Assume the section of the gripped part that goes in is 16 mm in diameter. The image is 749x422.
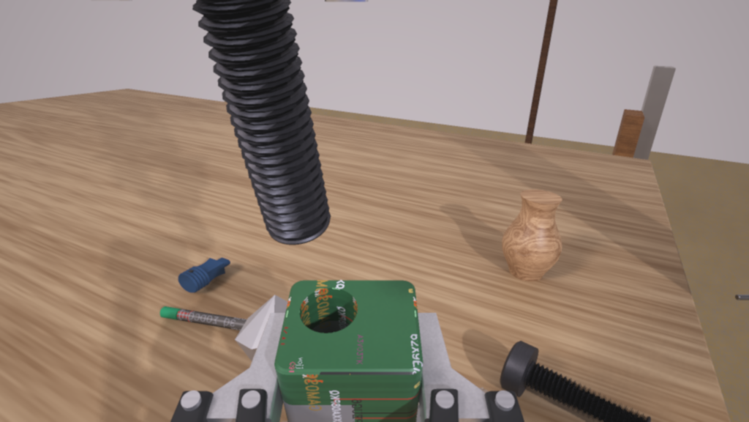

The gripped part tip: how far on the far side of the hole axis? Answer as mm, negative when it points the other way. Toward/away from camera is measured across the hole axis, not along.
2

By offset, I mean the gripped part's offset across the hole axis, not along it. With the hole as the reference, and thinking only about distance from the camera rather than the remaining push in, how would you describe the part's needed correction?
Closer to the camera

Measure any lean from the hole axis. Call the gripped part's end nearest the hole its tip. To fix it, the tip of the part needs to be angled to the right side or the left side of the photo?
It needs to be angled to the left side.

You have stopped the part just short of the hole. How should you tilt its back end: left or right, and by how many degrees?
Right, 5°

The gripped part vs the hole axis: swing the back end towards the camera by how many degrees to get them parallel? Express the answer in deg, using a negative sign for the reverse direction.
-5

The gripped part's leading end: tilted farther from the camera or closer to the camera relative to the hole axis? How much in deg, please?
farther, 5°

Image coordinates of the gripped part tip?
[299, 223]

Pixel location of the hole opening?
[328, 309]

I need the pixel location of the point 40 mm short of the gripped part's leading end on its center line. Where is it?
[258, 63]

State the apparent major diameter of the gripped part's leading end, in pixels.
60 px

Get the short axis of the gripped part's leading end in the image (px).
39 px

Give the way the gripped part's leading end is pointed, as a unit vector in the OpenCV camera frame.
[0.07, 0.75, 0.66]

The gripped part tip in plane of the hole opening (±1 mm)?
no

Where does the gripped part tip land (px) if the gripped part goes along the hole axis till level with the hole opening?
[310, 307]
